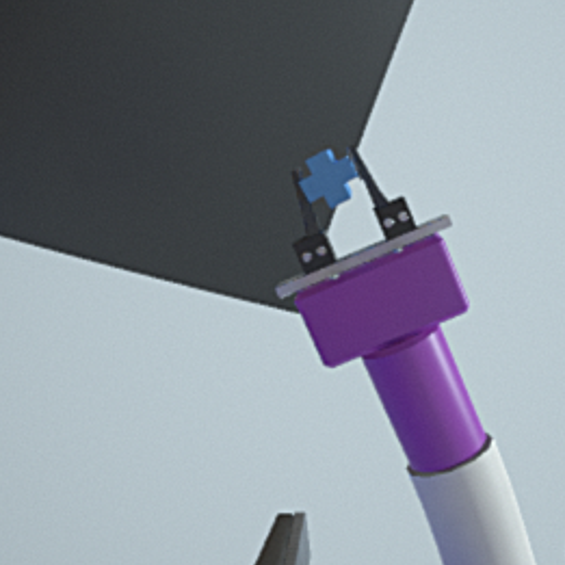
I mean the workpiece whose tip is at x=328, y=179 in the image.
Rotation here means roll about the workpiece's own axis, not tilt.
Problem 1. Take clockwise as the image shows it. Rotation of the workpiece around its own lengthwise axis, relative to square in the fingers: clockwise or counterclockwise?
counterclockwise
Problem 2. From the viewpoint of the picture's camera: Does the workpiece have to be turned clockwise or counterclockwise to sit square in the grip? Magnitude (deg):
clockwise, 5°
